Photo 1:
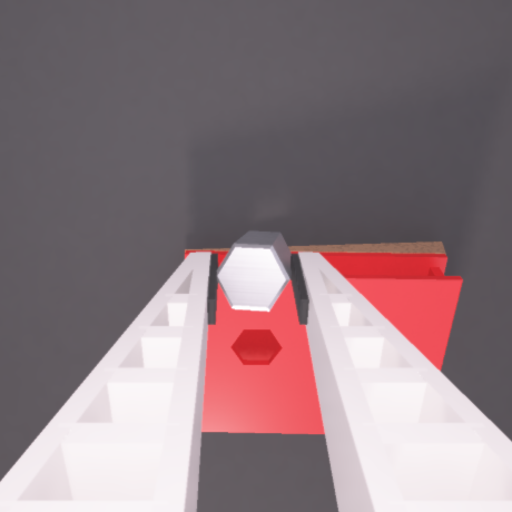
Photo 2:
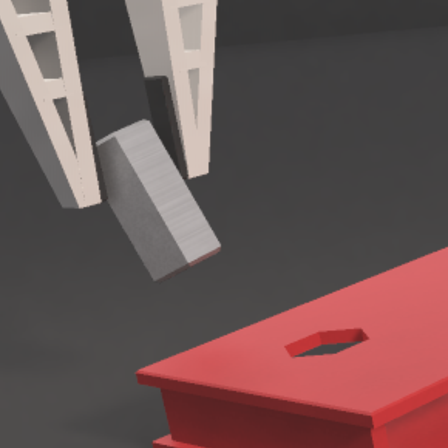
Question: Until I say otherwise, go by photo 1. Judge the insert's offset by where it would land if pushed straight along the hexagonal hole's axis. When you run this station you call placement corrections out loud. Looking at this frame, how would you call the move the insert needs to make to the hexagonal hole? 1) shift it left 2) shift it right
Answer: 1

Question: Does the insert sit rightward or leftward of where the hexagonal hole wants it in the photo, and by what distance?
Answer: Rightward, 2.9 mm

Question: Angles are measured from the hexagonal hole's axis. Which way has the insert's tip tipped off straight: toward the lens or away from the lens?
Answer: Away from the lens, by 21°.

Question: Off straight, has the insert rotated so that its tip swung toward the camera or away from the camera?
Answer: Away from the camera

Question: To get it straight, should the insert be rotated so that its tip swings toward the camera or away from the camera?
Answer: Toward the camera

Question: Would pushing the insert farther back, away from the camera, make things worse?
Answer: No

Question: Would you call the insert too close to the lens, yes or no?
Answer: Yes

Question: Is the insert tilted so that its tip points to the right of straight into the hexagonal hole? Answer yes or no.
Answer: yes

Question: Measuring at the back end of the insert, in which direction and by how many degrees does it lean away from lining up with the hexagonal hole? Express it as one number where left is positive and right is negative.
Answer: +6°

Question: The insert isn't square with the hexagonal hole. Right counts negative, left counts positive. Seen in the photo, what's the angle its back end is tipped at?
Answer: 6°
